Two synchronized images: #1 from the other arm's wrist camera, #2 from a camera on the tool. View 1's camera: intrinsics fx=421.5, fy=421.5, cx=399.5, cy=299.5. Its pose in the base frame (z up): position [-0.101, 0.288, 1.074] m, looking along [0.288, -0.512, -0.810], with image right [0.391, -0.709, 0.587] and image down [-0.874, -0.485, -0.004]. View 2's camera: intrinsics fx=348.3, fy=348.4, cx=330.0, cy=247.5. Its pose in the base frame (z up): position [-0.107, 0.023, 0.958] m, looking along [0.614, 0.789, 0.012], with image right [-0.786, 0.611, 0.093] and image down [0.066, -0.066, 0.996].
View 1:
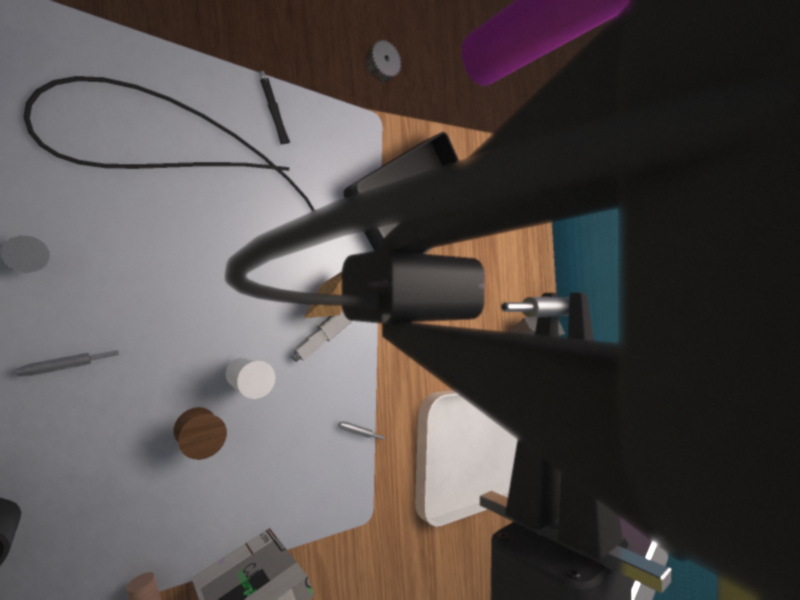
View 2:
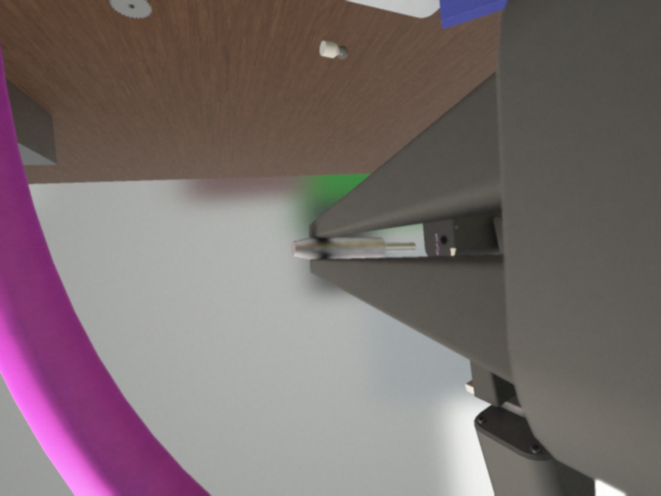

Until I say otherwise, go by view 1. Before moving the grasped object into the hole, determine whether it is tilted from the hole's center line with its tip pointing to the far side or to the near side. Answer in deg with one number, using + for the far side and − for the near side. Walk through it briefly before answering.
Tip at [504, 307]
50 mm back along its center line: [567, 306]
If it were straight, that would be at [573, 305]
The difference has a component of 5.8 px to the far side
At about 1.96 px/mm, that's 5.8 / 1.96 = 3.0 mm
Its tail end leans asin(3.0 / 50) = 3° that way, so its tip points to the near side
Answer: -3
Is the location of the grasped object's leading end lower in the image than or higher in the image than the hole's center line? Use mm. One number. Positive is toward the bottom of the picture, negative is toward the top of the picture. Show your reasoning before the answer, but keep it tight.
Tip at [504, 307], hole at [464, 300]
Gap along the axis ≈ 19.8 mm
Pushed straight in, it lands at [469, 307]
Its miss has a component of 7.4 px toward the bottom of the picture
Scale that way ≈ 2.7 px/mm
Offset = 7.4 / 2.7 = 2.7 mm
Answer: 2.7
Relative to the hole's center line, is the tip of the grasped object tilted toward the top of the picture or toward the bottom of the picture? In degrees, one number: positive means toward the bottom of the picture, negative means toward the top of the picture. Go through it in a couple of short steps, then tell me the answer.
Tip at [504, 307]
50 mm back along its center line: [567, 306]
If it were straight, that would be at [573, 305]
The difference has a component of 1.1 px toward the bottom of the picture
At about 2.13 px/mm, that's 1.1 / 2.13 = 0.5 mm
Its tail end leans asin(0.5 / 50) = 1° that way, so its tip points toward the top of the picture
Answer: -1
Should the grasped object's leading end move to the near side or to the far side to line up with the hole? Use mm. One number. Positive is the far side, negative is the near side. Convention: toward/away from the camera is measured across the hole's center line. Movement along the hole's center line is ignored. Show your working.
View 1: tip at [504, 307], hole at [464, 300]
View 2: tip at [414, 246], hole at [443, 239]
Let g be the gap along the axis, d the offset away from view 1's camera, and s the offset downward in view 1
s ≈ 2.7 mm
In view 1 it looks 15.3 mm out along the axis: 0.7 g - 0.71 d + 0.01 s = 15.3
In view 2 it looks 2.1 mm across the axis (down is positive): -1.0 d + 0.02 s = 2.1
Solving: g = 19.7 mm, d = -2.0 mm
Answer: 2.0
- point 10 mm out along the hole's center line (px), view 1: [483, 300]
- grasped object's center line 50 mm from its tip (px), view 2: [312, 248]
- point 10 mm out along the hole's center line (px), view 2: [427, 241]
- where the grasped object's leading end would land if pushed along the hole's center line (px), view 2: [448, 243]
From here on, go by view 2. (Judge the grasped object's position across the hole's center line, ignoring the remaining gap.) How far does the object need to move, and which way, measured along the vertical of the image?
2.1 mm toward the top
